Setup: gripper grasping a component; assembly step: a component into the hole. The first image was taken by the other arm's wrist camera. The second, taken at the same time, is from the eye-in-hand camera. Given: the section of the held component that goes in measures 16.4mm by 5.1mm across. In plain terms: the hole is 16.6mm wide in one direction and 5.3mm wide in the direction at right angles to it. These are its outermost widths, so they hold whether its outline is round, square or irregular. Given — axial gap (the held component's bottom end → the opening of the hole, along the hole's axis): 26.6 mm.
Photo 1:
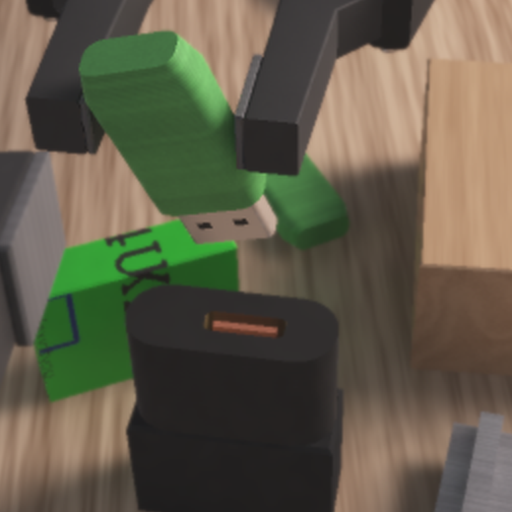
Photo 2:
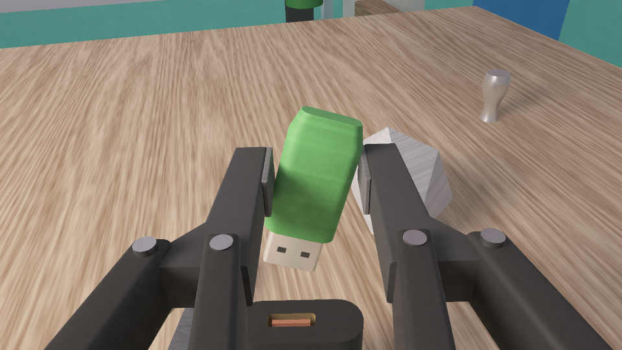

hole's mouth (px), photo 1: x=245, y=324
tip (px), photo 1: x=235, y=230
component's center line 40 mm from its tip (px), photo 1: x=148, y=87
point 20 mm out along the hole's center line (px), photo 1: x=241, y=253
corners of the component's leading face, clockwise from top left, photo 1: x=197, y=224, x=278, y=216, x=274, y=237, x=193, y=245
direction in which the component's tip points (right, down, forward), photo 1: [0.29, 0.59, 0.75]
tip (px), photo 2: x=289, y=262
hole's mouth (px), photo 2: x=291, y=319
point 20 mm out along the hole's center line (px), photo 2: x=287, y=279
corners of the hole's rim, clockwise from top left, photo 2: x=267, y=314, x=315, y=313, x=315, y=325, x=266, y=327
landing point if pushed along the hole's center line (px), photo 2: x=293, y=318
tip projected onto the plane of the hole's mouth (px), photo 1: x=240, y=326
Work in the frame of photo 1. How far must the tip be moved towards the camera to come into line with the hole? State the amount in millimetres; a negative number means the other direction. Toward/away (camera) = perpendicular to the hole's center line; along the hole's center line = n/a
0
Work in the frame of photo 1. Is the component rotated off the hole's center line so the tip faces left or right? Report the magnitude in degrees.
right, 19 degrees
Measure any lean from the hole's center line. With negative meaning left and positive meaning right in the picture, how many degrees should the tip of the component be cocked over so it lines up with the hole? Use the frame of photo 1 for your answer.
-19°
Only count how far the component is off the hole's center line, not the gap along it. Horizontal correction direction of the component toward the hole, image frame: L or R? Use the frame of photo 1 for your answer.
R
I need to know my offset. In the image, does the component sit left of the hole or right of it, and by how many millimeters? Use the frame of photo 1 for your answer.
Left of it, 1 mm
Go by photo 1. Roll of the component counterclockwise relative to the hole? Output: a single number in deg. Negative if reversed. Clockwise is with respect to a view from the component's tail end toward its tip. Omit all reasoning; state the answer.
0
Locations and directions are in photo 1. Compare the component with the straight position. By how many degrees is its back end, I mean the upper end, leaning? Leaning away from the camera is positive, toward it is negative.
-7°
